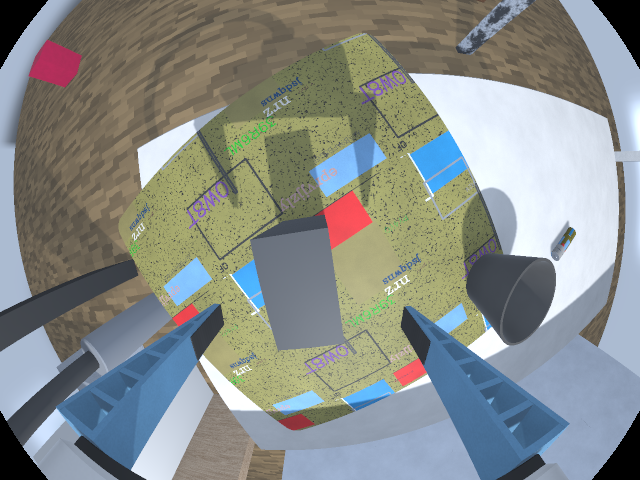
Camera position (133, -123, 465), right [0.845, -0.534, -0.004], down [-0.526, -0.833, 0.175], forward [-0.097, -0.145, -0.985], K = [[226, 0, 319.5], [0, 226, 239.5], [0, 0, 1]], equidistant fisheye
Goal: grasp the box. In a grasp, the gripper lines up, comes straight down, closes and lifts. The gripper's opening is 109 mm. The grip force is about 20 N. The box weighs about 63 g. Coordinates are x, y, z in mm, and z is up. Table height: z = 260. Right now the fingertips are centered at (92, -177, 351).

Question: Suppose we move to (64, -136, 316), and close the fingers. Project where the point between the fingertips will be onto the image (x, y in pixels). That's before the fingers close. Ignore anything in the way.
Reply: (249, 268)

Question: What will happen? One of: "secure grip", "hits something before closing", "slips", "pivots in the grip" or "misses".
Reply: hits something before closing

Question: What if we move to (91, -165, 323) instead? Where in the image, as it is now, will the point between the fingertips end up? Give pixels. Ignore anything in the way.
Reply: (302, 287)

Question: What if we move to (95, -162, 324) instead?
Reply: (304, 282)

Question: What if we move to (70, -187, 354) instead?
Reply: (290, 350)

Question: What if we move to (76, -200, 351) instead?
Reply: (310, 357)
